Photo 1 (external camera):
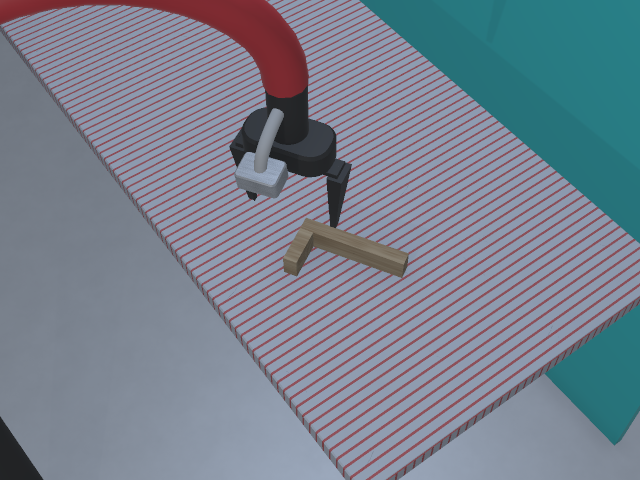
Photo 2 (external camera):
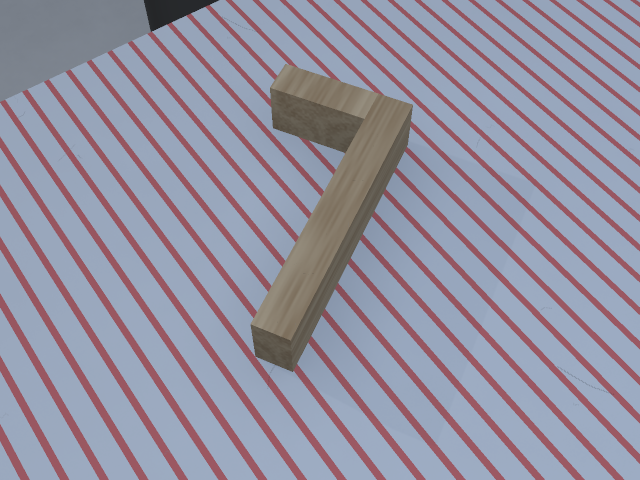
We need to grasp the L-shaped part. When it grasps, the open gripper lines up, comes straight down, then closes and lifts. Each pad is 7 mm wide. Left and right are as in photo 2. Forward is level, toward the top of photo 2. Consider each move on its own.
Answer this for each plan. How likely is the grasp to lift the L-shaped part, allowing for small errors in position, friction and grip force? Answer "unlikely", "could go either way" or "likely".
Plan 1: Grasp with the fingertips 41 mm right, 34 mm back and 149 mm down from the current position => likely
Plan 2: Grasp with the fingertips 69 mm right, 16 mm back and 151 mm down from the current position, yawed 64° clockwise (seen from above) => likely
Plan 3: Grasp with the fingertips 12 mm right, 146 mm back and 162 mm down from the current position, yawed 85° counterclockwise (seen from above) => could go either way
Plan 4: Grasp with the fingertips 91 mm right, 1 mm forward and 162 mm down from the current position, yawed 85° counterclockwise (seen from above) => unlikely
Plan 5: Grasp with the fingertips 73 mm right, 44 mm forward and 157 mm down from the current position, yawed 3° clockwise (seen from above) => unlikely
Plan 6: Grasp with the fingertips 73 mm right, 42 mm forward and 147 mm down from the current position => unlikely
